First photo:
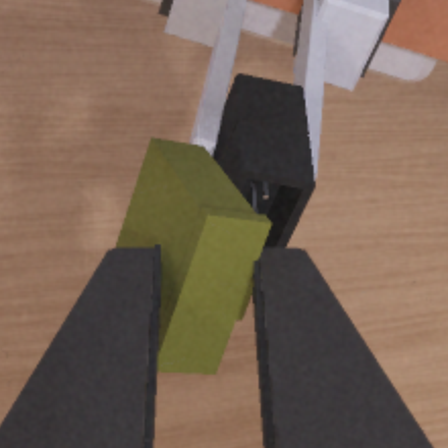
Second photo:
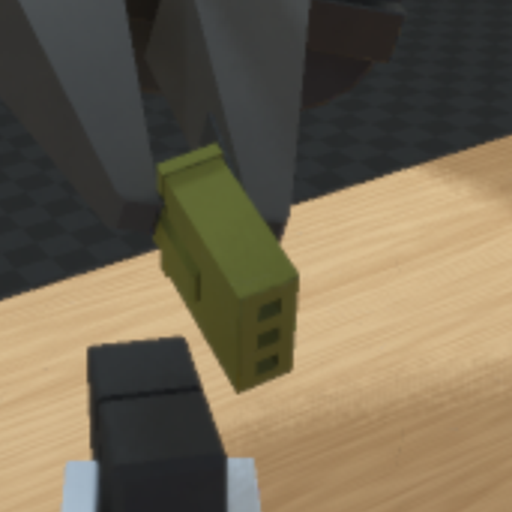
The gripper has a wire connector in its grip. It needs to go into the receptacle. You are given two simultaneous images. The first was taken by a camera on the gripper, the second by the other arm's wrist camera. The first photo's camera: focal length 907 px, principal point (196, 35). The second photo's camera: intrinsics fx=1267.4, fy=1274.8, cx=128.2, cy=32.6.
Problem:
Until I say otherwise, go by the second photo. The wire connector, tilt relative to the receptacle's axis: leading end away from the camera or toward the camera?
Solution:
Away

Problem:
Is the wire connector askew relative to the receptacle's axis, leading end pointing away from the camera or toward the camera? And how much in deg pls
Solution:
25° away

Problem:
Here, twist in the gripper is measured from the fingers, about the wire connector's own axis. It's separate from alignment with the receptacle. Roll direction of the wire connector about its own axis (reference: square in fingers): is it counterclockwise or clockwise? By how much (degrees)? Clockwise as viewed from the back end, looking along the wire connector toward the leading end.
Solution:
19° clockwise

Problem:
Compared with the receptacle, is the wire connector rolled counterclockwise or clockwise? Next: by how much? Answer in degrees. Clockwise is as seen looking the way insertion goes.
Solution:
7° clockwise

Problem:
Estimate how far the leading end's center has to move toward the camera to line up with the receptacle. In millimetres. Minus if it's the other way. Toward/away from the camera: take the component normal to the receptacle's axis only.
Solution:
-2.0

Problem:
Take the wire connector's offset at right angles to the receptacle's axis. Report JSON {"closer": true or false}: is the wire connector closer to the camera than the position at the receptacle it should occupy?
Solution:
{"closer": true}

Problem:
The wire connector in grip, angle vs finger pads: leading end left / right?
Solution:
Right
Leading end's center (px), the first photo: (155, 204)
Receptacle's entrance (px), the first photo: (255, 228)
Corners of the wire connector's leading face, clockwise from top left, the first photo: (150, 136), (202, 145), (160, 267), (109, 262)
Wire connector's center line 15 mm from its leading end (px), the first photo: (188, 258)
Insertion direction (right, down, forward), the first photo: [0.01, -0.61, 0.79]
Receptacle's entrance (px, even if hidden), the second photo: (139, 427)
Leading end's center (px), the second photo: (268, 338)
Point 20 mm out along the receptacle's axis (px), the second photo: (117, 341)
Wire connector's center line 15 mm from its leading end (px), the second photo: (216, 254)
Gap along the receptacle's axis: 5.4 mm
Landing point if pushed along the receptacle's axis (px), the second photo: (279, 361)
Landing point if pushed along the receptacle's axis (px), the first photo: (157, 177)

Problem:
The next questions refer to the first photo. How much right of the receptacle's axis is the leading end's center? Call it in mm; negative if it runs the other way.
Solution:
-15.4

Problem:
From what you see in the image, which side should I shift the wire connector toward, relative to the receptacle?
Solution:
The right
